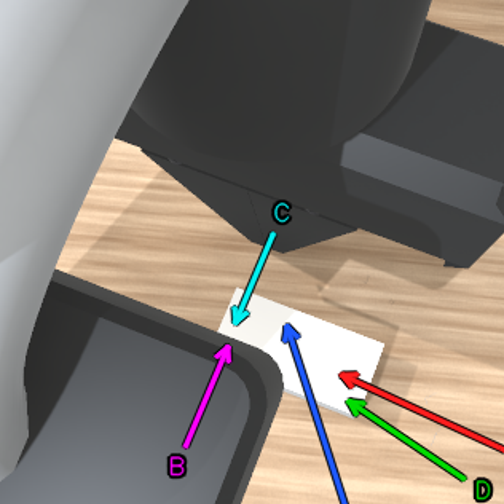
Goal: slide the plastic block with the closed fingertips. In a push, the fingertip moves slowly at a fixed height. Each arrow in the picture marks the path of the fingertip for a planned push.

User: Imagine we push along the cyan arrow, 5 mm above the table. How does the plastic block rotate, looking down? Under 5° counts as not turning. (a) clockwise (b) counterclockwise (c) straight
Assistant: b
